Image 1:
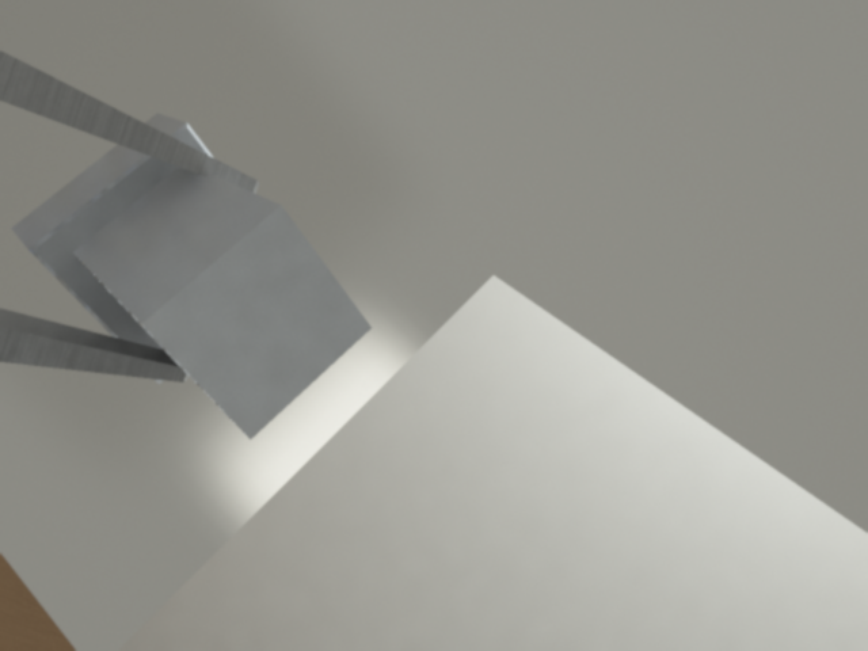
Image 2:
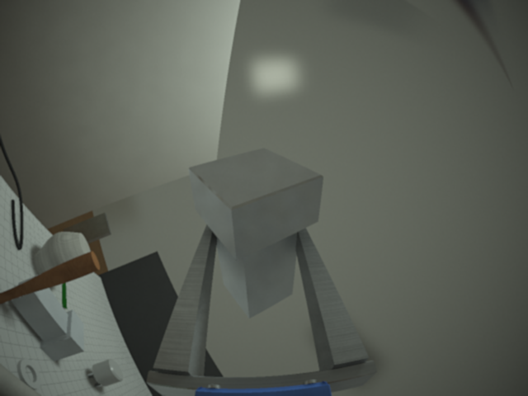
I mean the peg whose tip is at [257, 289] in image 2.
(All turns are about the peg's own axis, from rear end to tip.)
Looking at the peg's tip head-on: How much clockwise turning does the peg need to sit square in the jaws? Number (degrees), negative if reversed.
-31
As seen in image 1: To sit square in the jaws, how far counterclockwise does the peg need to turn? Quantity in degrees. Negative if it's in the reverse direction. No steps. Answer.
31
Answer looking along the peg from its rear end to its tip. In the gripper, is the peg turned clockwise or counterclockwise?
counterclockwise
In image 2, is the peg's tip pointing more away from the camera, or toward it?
away
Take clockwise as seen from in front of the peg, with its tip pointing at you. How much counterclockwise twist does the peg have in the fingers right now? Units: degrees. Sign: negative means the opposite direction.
-31
